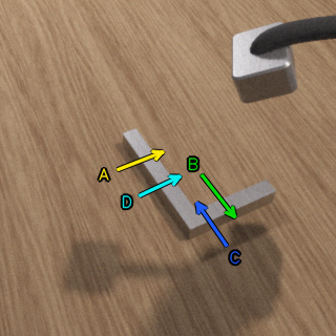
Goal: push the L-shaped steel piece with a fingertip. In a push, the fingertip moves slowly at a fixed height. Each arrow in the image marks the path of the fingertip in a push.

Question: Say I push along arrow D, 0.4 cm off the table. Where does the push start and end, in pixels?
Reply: From (140, 195) to (179, 176)

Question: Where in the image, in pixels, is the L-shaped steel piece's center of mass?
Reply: (187, 189)

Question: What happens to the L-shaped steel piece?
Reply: It slides, and turns clockwise by about 25° (seen from above).
